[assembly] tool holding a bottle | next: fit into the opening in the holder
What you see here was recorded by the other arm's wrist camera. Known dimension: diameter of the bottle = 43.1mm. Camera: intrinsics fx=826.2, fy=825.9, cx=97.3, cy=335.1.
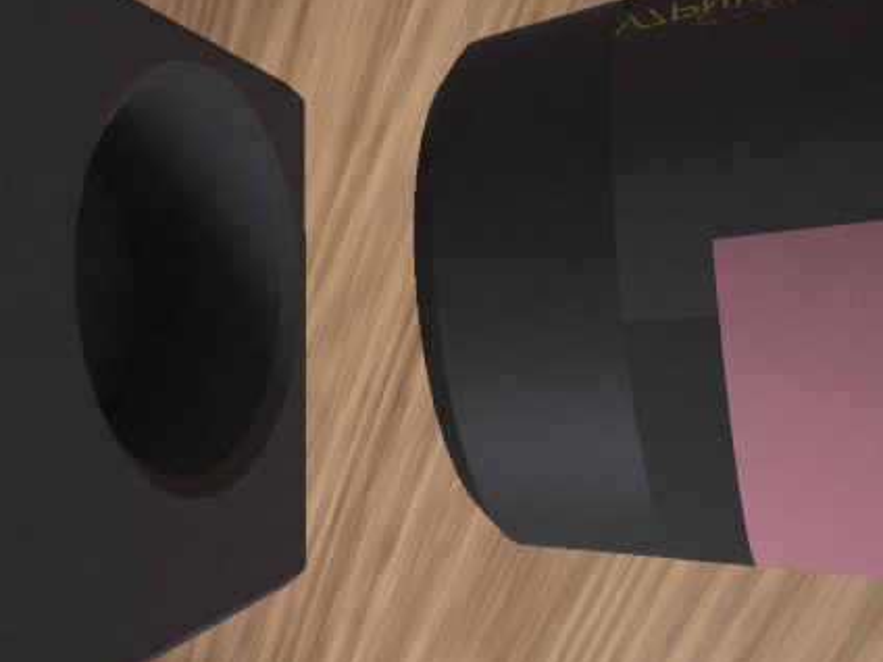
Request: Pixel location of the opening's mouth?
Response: (210,282)

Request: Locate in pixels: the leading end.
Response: (493,293)

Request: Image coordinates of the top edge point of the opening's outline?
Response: (204,82)

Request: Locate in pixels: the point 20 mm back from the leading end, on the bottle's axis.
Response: (786,265)

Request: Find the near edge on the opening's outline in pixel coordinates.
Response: (88,284)

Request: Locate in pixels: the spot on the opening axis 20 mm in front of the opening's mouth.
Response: (389,273)

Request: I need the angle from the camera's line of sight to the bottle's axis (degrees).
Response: 75°

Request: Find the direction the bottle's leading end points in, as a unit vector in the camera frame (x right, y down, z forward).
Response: [-0.76, 0.07, 0.65]

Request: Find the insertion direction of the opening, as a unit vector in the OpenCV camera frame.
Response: [-0.79, 0.00, 0.61]

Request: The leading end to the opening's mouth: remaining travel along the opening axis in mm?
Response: 30 mm

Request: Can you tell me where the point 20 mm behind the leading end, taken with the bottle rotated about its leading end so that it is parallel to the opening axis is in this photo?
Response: (787,284)

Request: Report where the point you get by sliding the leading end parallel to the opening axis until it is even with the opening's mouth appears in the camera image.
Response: (201,302)

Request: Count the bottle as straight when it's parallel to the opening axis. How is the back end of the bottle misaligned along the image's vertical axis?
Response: Tilted up

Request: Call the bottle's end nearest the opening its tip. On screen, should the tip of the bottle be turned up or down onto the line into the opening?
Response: up

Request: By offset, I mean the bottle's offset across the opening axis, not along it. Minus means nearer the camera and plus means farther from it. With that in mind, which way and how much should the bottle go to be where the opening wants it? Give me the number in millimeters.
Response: +2 mm

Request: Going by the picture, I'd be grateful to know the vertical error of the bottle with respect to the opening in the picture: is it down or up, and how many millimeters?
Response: Down, 2 mm

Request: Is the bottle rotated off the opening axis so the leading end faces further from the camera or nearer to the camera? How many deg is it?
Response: further, 2°

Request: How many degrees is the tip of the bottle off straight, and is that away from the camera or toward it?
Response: 2°, away from the camera
